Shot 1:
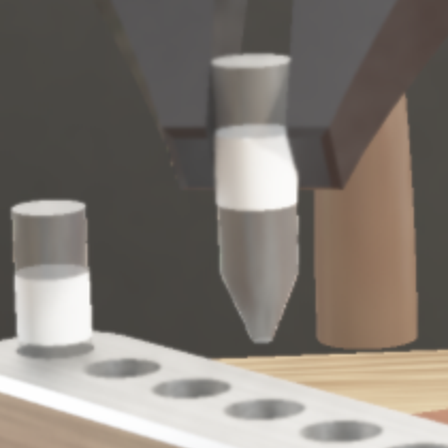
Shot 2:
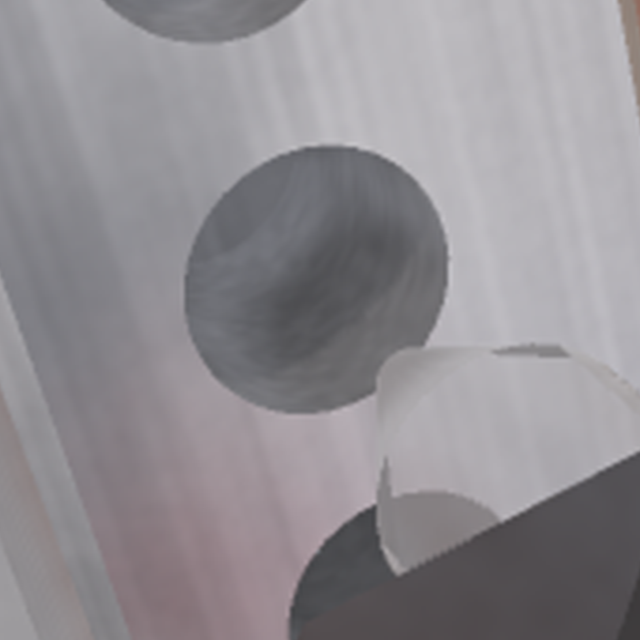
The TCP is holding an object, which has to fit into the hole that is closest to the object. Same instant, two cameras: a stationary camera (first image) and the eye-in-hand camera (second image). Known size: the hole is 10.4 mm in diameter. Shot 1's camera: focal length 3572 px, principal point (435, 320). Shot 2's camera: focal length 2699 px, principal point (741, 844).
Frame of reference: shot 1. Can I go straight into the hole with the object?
Yes. It's lined up and straight, so slide it straight in.
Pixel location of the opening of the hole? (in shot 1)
(264, 409)
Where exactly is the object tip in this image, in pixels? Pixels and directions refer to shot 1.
(262, 340)
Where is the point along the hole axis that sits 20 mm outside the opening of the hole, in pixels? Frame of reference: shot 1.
(258, 252)
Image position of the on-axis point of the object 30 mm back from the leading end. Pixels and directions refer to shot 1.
(253, 101)
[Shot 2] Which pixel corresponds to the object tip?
(408, 380)
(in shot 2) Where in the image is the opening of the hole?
(319, 283)
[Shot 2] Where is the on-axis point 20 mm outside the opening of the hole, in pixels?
(553, 509)
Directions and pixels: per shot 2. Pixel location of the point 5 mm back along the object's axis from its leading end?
(468, 438)
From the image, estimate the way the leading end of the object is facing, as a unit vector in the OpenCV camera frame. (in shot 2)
[-0.48, -0.51, 0.71]
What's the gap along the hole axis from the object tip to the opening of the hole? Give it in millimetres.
9 mm
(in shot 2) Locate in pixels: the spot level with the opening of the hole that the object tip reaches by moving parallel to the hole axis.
(315, 289)
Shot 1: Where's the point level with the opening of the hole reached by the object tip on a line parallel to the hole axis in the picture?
(264, 408)
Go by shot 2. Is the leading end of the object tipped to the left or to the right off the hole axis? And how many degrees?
left, 0.2°
